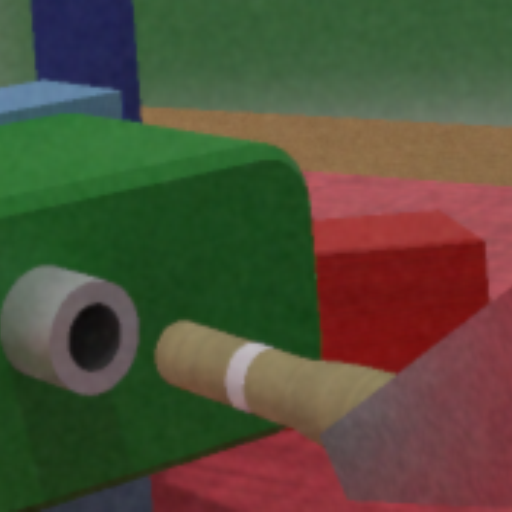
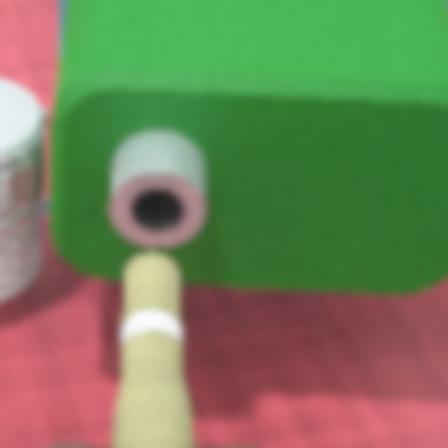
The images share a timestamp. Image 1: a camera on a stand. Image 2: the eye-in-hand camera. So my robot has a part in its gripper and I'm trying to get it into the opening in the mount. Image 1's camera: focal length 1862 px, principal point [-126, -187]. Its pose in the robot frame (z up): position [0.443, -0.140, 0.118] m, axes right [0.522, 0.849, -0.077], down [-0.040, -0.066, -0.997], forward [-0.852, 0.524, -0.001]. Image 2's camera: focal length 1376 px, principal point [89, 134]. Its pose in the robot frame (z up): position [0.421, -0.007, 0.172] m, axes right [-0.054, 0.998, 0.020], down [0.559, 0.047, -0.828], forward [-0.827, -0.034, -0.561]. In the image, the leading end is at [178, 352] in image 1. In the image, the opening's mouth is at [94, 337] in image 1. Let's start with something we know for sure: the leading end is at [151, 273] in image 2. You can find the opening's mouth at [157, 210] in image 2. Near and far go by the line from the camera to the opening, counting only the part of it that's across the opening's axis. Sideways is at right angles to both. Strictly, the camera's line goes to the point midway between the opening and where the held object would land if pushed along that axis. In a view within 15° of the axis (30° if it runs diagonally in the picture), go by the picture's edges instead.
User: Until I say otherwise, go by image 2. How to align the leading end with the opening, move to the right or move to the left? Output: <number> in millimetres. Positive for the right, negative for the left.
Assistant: +0.6
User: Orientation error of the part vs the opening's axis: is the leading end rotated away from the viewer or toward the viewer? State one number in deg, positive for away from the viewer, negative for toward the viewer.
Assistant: -2
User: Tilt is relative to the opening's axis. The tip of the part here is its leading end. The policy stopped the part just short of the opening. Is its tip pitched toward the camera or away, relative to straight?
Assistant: Its tip is pitched toward the camera.
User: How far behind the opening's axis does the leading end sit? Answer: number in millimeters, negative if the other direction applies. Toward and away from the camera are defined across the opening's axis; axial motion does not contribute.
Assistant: -1.7
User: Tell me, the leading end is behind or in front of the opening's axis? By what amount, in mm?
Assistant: in front, 1.7 mm
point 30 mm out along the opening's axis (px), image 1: [269, 393]
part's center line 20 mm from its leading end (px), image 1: [309, 396]
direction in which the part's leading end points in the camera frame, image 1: [-0.54, 0.01, 0.84]
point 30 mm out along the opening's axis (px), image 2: [154, 354]
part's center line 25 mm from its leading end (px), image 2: [153, 413]
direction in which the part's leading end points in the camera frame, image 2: [0.03, -0.59, 0.81]
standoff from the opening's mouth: 16.2 mm
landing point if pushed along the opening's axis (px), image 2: [153, 200]
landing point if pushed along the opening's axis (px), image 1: [89, 324]
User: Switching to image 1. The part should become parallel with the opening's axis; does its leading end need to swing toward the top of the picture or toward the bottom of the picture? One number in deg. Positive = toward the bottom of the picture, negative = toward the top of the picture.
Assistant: +1
